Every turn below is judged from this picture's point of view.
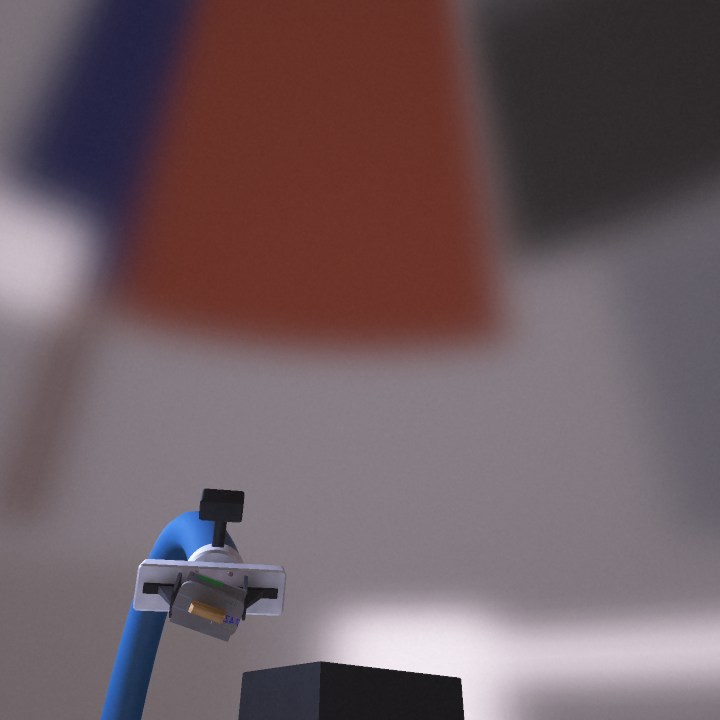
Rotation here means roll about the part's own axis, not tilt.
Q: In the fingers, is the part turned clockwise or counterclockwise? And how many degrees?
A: clockwise, 16.2 deg
